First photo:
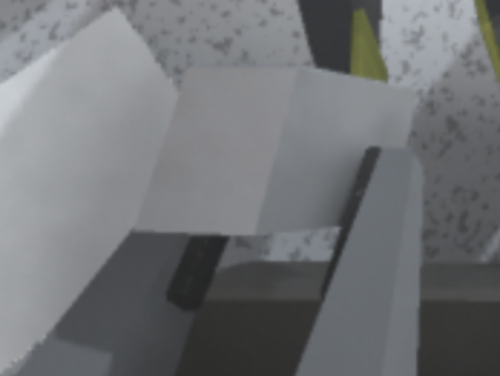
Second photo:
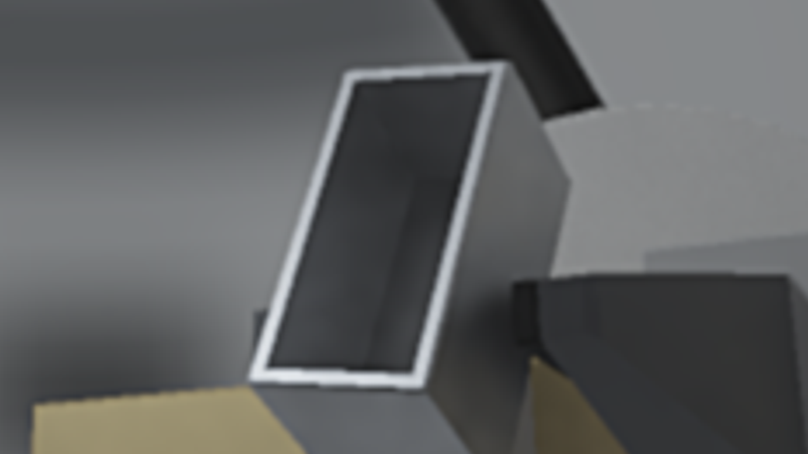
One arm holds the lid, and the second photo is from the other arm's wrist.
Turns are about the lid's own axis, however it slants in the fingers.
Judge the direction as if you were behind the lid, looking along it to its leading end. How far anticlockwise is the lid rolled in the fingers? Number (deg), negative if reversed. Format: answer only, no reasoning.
9
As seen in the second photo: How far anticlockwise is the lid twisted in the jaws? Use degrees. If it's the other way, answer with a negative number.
-9
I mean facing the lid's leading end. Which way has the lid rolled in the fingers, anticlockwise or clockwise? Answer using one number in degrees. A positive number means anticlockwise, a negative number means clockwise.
-9
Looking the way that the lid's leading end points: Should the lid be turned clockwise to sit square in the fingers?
Yes
